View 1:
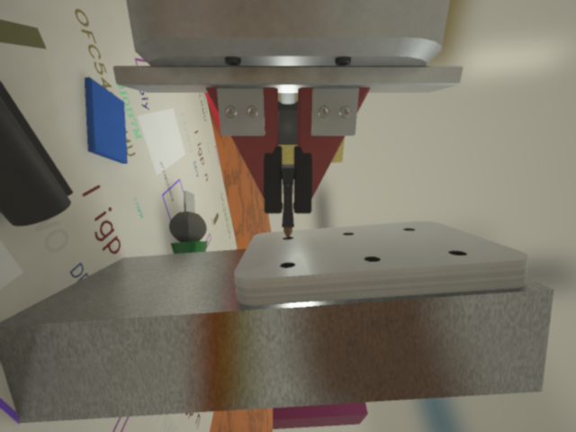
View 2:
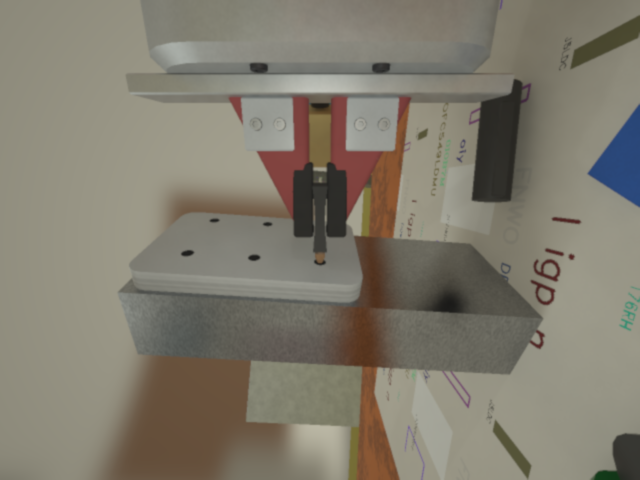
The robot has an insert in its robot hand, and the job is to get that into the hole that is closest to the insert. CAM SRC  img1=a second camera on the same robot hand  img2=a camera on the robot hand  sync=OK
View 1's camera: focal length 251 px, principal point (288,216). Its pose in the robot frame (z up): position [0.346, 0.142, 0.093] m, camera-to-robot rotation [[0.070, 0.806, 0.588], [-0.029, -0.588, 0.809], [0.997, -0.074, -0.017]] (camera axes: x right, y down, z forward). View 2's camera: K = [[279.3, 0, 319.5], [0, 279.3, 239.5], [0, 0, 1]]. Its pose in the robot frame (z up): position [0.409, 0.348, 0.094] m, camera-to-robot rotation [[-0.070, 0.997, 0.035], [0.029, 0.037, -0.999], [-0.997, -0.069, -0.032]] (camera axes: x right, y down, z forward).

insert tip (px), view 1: (288,236)
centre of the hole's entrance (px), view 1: (288,238)
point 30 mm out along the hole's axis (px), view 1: (282,172)
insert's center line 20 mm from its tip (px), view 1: (288,194)
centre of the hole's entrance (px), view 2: (319,261)
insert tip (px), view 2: (320,262)
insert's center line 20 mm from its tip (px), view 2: (320,215)
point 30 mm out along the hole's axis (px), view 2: (325,194)
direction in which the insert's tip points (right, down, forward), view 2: [0.00, 0.95, 0.33]
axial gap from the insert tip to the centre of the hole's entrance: 0.7 mm
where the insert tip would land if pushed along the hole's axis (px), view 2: (319,263)
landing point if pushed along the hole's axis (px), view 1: (288,237)
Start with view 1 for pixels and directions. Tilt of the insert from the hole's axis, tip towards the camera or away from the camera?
away
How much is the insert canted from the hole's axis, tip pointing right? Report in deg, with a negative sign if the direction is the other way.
-4
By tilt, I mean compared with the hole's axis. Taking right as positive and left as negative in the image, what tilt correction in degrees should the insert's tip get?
4°
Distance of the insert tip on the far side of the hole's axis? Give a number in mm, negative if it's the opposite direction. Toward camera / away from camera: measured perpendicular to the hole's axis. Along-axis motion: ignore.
1.3
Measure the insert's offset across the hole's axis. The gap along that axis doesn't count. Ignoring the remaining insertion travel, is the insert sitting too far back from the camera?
Yes.
